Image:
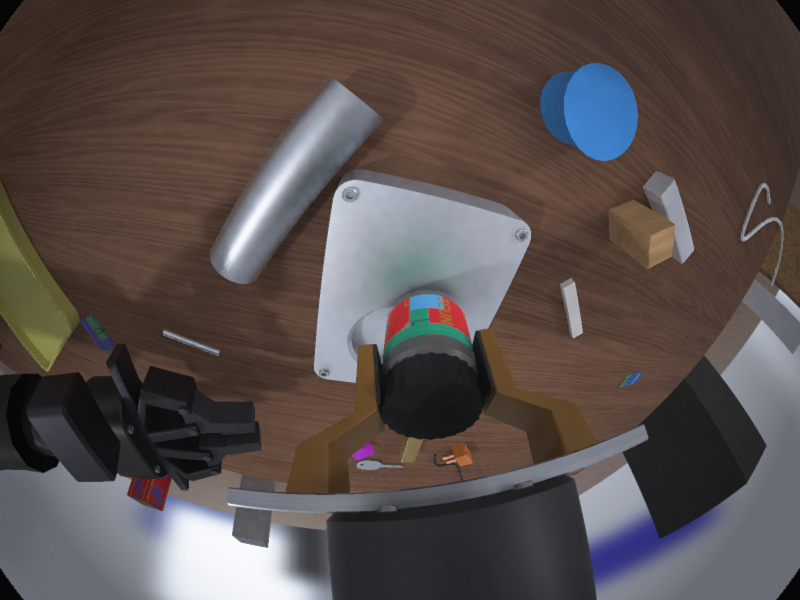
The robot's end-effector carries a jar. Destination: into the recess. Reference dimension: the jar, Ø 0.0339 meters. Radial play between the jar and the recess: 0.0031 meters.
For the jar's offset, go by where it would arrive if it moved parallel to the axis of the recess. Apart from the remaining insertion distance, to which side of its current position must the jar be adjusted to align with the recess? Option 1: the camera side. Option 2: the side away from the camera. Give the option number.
2
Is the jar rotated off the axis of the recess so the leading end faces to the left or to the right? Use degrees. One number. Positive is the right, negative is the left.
6
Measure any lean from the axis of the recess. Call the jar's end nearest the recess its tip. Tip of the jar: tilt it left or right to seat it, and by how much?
Left by 6°
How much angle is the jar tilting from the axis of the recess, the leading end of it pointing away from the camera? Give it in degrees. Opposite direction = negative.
3
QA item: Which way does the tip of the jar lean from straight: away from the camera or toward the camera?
The tip leans 3° away from the camera.
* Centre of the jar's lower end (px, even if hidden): (425,320)
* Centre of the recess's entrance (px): (394,344)
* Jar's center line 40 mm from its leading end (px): (430,392)
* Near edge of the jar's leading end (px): (422,291)
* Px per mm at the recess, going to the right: 2.1
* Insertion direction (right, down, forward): [-0.08, -0.58, 0.81]
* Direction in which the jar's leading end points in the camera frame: [0.03, -0.55, 0.83]
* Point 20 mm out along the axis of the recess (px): (397,376)
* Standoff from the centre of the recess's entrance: 1.8 mm
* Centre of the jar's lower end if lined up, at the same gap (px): (394,346)
